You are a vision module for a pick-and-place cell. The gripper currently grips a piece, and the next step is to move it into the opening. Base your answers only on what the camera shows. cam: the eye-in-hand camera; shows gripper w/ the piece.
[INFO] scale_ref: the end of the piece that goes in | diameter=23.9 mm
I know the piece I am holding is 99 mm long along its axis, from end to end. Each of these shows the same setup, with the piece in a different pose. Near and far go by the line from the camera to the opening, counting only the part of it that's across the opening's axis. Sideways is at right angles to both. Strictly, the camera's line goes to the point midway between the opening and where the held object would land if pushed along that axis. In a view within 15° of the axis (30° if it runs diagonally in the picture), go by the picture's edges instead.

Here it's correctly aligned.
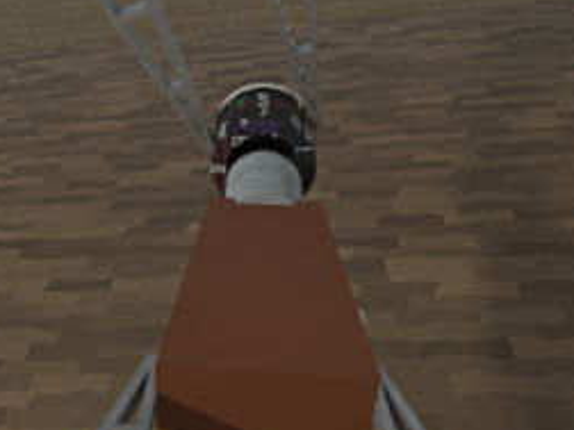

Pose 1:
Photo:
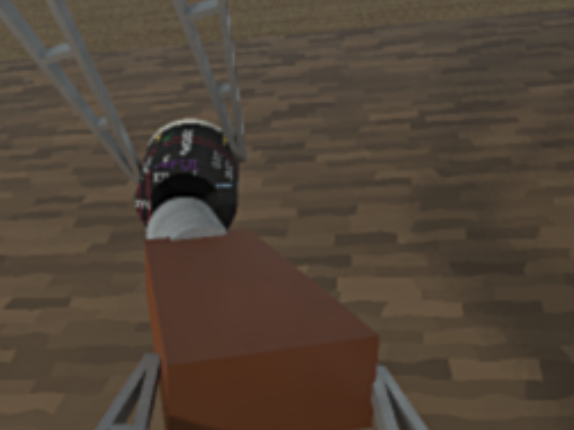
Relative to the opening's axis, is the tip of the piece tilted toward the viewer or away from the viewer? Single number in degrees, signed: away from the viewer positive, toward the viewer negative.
14

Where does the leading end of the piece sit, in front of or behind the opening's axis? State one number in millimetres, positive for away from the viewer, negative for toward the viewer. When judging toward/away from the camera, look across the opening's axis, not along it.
2

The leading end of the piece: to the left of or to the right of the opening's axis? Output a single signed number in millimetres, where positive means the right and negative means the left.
-1

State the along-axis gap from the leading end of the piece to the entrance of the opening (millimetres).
11 mm

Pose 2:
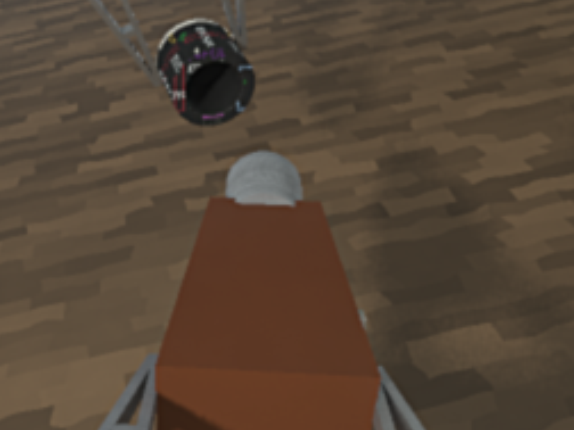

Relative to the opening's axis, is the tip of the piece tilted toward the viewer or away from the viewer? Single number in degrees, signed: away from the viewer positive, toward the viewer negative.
12

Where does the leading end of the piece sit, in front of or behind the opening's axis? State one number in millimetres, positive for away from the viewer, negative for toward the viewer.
-7

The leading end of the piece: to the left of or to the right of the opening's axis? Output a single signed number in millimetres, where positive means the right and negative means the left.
-1

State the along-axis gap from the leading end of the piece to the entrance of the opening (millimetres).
73 mm

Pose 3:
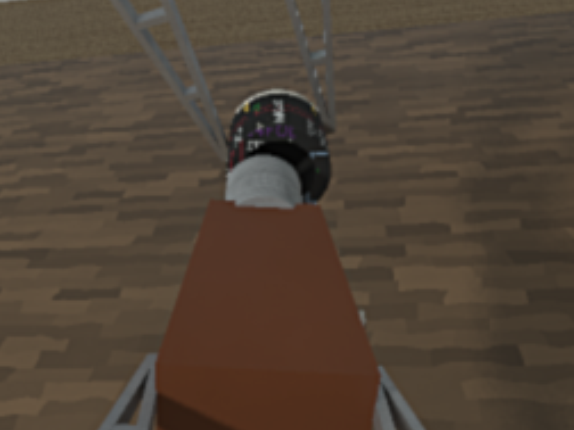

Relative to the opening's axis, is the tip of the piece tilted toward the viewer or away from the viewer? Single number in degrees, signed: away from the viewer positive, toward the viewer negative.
0

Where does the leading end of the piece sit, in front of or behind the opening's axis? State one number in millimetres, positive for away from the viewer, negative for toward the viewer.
-1

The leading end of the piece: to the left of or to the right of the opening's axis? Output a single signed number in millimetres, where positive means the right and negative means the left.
-5

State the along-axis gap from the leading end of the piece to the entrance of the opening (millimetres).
8 mm

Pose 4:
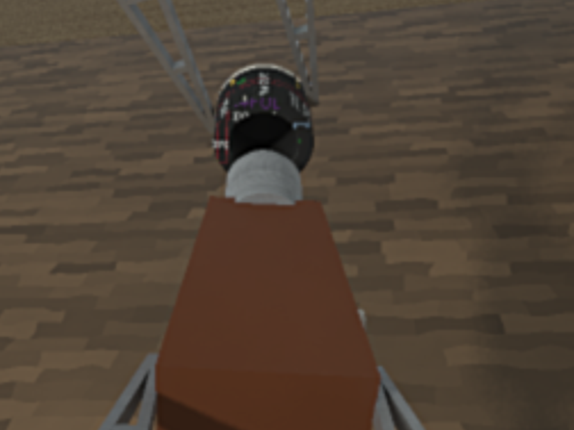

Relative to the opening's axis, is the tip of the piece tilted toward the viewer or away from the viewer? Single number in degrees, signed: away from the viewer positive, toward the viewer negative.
0

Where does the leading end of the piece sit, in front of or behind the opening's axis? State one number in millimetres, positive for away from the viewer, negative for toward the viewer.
0

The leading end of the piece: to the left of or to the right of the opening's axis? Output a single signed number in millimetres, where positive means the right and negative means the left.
0

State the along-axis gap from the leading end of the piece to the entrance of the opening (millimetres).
22 mm

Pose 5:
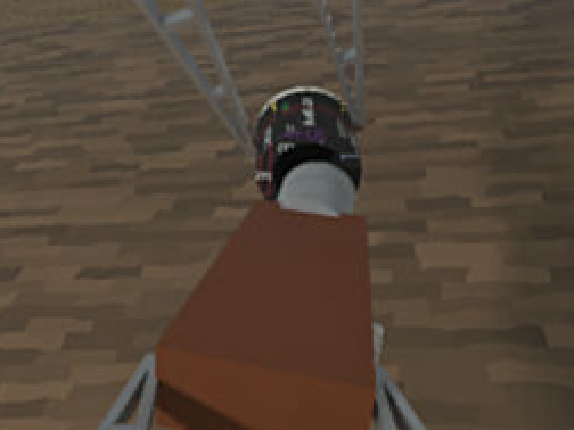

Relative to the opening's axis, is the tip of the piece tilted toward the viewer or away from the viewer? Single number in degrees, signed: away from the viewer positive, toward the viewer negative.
6

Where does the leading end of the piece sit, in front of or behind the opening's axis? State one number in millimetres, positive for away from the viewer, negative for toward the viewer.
1

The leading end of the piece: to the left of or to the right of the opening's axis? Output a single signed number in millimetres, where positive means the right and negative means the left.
3

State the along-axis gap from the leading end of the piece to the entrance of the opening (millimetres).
8 mm

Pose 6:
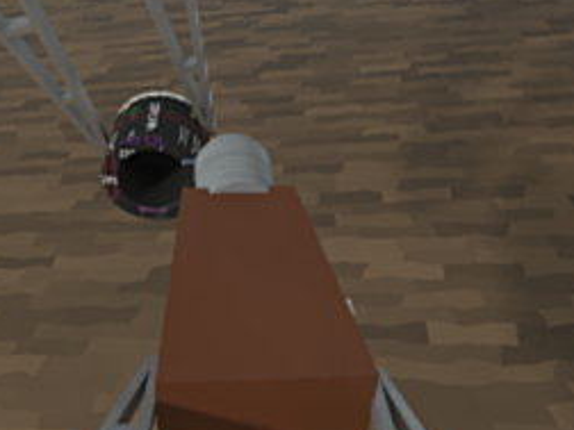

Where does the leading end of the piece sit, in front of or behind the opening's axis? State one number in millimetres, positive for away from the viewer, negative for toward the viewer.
-17

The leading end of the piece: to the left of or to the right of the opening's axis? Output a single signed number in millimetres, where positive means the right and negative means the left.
25

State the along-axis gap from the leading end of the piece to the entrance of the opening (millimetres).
5 mm

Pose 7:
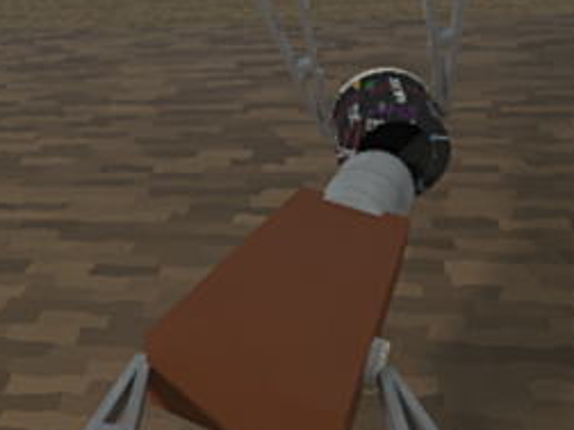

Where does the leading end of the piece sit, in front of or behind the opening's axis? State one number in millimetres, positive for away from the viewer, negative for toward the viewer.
2

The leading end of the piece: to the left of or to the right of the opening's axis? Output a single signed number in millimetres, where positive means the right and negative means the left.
-6

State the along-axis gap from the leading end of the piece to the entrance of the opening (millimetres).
8 mm
